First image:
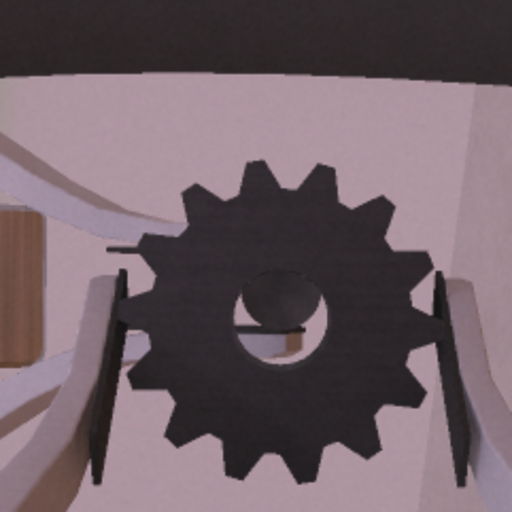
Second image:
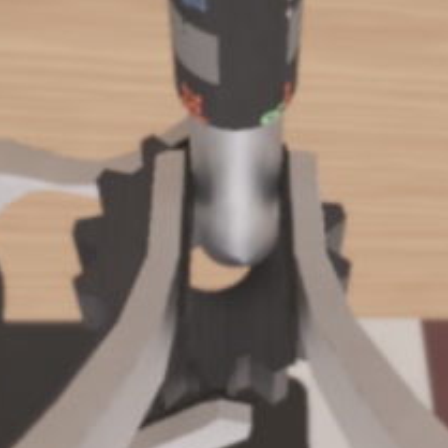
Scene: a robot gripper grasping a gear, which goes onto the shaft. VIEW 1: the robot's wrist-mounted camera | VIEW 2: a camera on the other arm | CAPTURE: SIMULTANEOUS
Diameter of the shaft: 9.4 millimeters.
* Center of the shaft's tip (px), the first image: (281, 289)
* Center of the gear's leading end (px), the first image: (280, 317)
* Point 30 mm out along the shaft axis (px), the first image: (281, 290)
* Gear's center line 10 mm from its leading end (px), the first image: (280, 319)
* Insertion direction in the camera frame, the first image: [-0.01, 0.09, 1.00]
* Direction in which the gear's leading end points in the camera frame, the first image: [-0.01, 0.09, 1.00]
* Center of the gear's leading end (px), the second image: (211, 247)
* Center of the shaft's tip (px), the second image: (236, 229)
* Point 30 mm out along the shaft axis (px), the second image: (237, 318)
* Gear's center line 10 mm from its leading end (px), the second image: (212, 278)
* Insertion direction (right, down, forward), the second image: [0.01, -0.54, -0.84]
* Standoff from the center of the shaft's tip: 5.3 mm
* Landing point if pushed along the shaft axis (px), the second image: (210, 230)
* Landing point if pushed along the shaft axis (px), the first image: (280, 316)
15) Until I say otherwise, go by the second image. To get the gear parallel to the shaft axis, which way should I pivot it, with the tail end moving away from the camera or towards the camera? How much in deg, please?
0.0°
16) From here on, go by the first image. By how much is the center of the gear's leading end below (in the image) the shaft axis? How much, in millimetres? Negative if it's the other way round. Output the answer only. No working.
3.1
